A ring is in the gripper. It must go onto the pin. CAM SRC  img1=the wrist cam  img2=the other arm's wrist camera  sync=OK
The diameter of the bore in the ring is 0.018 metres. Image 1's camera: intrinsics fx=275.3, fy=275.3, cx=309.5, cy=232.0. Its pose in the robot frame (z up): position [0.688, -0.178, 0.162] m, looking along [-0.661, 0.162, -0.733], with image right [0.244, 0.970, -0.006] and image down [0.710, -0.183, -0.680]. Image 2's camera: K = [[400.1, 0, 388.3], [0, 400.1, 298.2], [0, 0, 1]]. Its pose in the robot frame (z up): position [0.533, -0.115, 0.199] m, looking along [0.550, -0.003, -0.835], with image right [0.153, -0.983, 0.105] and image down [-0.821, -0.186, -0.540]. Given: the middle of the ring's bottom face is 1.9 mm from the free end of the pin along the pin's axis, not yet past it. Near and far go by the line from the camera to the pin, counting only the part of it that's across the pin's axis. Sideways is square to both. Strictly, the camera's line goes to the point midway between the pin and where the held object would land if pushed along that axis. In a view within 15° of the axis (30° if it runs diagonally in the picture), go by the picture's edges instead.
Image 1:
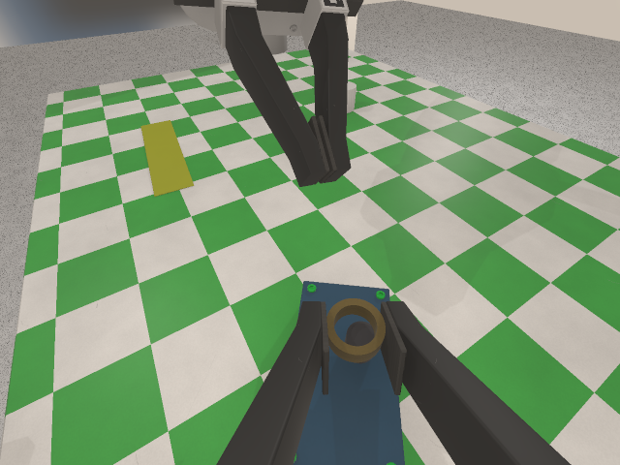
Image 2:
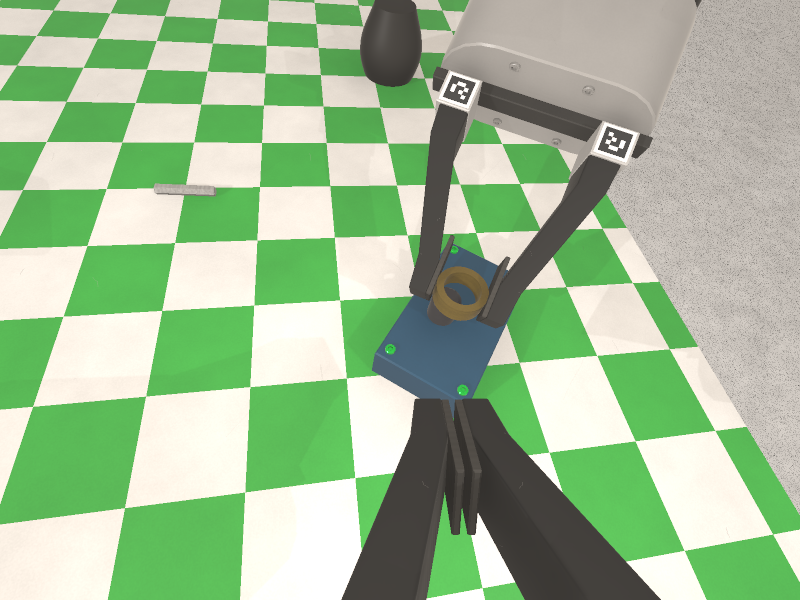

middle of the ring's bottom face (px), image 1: [353, 333]
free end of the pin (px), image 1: [363, 334]
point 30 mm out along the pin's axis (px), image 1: [374, 301]
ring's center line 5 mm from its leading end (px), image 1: [354, 328]
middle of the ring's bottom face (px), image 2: [457, 298]
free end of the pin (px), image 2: [447, 297]
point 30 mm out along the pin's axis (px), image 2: [464, 258]
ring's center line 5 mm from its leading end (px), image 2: [460, 292]
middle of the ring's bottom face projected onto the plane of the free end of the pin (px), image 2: [456, 300]
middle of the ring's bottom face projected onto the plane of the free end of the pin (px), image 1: [353, 335]
